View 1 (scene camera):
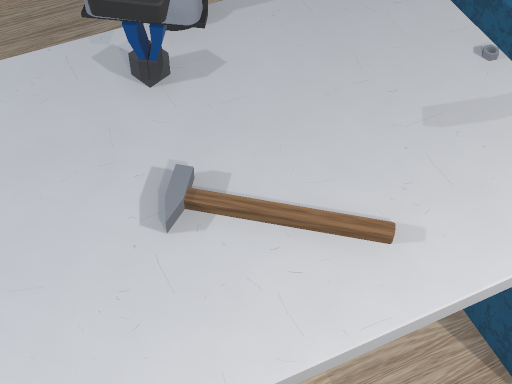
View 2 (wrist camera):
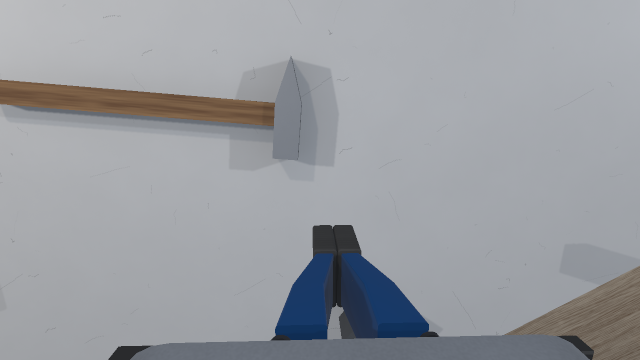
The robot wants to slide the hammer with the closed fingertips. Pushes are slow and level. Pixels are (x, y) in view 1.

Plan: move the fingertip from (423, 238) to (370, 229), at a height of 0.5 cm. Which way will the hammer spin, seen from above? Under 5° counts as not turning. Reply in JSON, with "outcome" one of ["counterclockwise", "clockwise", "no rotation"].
{"outcome": "no rotation"}
